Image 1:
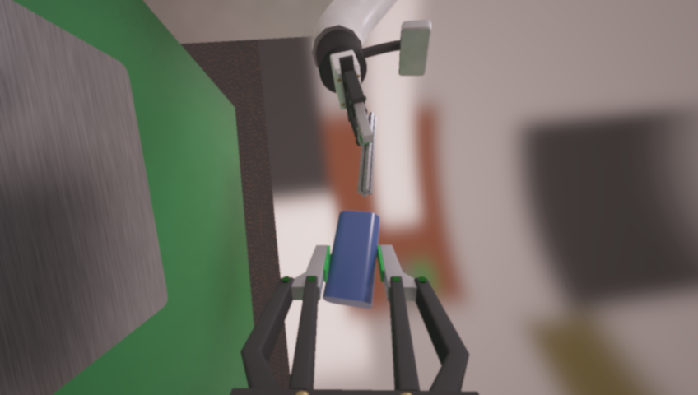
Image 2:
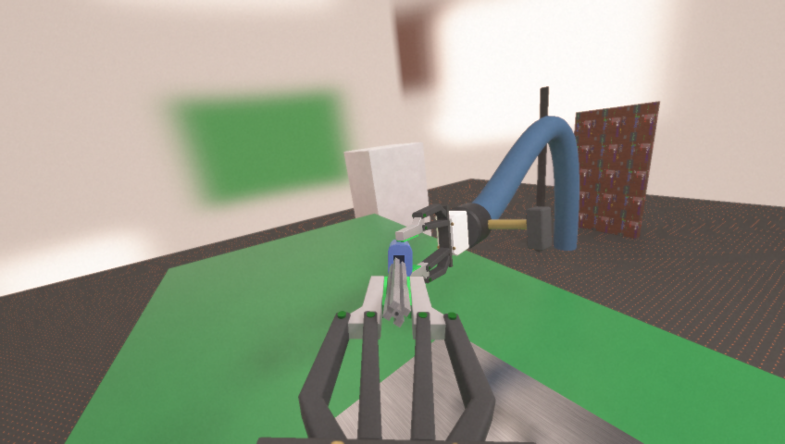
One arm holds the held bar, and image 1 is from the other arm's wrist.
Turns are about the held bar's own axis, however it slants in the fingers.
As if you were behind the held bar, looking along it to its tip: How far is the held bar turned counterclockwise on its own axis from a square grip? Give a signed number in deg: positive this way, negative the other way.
-32
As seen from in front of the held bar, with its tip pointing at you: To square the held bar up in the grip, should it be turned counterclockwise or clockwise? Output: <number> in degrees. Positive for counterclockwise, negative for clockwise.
-32
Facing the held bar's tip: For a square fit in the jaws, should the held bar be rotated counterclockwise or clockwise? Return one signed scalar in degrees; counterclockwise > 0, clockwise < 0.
-32
